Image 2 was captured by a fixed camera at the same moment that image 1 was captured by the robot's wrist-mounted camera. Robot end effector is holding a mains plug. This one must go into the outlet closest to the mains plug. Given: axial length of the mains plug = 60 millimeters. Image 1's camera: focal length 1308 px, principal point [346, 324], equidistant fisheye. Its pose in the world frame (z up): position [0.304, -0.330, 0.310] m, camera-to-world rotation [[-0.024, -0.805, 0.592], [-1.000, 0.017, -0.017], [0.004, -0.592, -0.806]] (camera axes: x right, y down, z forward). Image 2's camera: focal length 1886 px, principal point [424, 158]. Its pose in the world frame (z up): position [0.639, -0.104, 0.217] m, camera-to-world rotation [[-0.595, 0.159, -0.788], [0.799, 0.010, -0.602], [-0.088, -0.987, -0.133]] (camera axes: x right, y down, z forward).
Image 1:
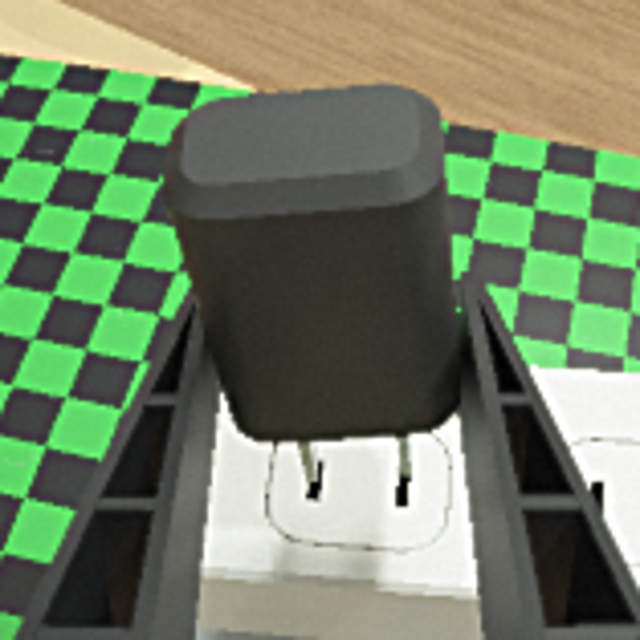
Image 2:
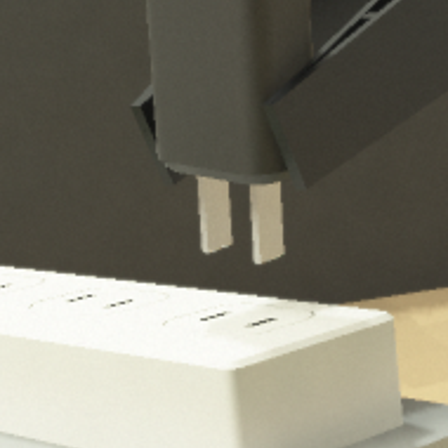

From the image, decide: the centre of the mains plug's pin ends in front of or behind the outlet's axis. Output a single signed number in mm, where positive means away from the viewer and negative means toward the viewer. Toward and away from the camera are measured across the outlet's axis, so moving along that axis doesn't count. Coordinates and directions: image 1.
-2.8
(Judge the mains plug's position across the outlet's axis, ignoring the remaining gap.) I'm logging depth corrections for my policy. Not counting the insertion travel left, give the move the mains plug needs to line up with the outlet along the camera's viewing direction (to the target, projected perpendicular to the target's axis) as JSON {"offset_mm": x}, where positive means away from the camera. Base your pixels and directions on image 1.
{"offset_mm": 2.8}
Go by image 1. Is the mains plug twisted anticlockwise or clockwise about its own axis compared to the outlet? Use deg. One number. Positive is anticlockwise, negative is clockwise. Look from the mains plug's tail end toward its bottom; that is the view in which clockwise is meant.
5
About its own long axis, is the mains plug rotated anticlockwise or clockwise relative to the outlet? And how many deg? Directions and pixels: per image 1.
anticlockwise, 5 degrees
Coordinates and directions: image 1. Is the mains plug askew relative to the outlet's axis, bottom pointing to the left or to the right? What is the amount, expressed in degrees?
right, 6 degrees
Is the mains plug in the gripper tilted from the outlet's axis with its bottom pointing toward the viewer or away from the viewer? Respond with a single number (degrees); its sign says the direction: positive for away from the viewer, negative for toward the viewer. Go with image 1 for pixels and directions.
-3
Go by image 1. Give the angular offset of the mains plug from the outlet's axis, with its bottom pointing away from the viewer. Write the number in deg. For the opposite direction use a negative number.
-3
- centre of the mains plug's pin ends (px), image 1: [359, 460]
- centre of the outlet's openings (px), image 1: [359, 483]
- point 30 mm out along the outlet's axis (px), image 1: [362, 366]
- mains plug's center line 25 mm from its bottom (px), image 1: [338, 346]
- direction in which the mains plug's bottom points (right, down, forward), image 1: [0.11, 0.63, 0.77]
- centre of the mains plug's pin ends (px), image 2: [243, 254]
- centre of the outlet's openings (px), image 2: [238, 319]
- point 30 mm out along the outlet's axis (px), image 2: [221, 154]
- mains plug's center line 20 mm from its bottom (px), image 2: [236, 146]
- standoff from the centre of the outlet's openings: 11.4 mm
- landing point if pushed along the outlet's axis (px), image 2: [249, 315]
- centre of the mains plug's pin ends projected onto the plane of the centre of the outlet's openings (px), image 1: [358, 500]
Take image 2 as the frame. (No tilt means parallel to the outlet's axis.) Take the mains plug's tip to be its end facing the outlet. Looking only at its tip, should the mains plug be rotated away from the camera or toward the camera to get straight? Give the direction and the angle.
Toward the camera, 7°
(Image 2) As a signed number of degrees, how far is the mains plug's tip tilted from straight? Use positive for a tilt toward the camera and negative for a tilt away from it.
-7°
